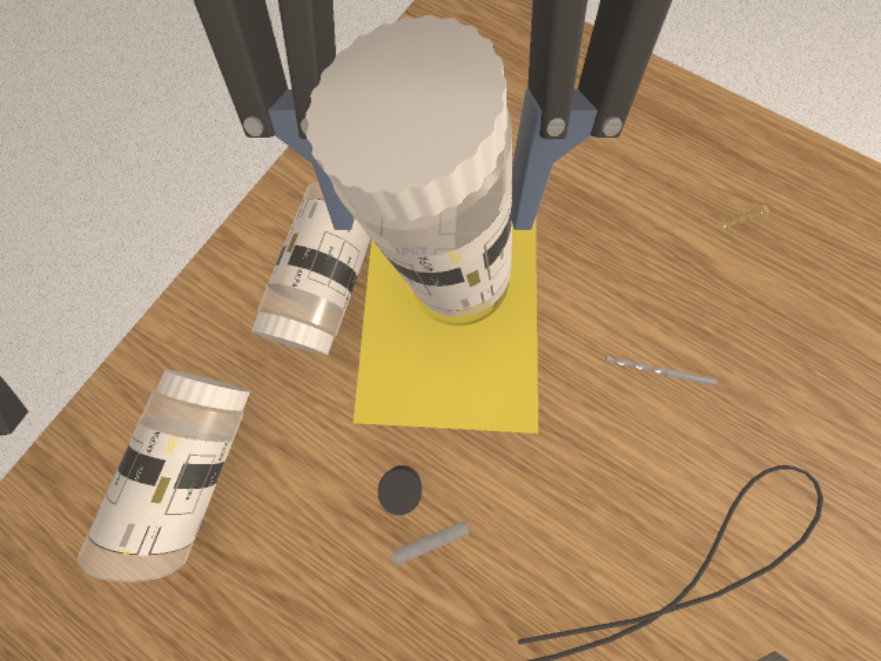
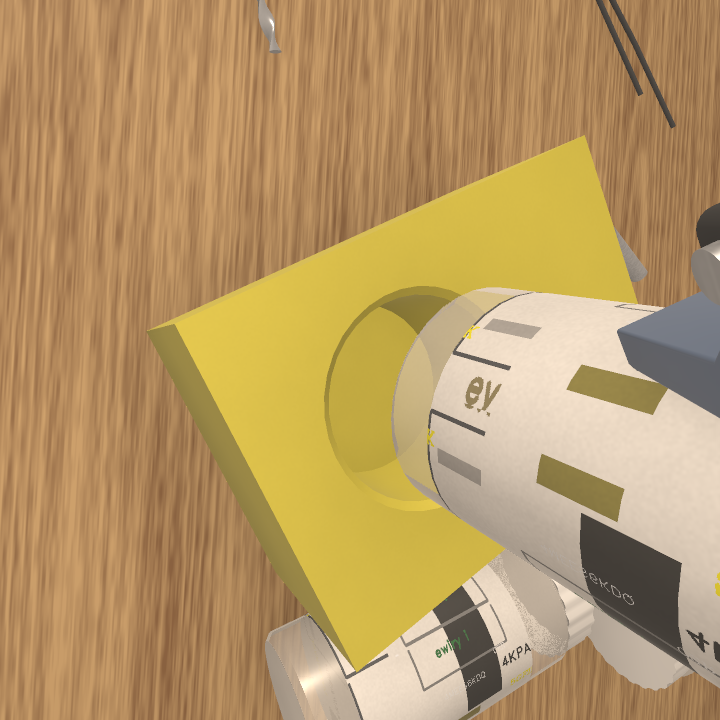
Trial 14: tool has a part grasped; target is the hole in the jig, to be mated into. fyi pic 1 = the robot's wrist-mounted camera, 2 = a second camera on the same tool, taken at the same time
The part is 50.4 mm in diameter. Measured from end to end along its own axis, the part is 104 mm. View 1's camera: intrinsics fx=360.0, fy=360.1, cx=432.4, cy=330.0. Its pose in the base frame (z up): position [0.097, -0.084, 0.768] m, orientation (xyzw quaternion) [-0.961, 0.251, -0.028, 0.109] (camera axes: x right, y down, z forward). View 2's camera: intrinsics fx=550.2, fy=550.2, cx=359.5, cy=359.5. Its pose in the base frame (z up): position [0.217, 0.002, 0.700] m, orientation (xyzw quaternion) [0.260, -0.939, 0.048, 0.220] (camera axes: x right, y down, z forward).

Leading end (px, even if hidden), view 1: [460, 269]
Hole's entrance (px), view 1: [457, 275]
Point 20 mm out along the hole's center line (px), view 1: [460, 260]
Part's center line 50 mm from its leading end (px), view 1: [442, 219]
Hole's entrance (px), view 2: [428, 398]
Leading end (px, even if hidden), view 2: [476, 396]
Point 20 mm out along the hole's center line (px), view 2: [478, 406]
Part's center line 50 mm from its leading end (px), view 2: [703, 479]
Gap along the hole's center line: 16 mm
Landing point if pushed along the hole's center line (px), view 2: [437, 391]
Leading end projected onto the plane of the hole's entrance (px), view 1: [458, 281]
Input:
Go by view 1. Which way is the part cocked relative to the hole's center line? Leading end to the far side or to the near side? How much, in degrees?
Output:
Far side, 2.5°
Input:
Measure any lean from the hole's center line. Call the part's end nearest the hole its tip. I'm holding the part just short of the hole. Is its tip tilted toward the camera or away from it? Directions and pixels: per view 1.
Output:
Away from the camera.
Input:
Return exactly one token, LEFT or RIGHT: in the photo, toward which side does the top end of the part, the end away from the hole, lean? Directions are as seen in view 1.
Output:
LEFT
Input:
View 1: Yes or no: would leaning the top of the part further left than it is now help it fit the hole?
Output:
no
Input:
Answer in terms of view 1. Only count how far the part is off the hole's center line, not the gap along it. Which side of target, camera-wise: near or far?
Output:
Near.
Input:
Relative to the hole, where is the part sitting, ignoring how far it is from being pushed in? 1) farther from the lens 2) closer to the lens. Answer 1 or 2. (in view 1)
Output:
2
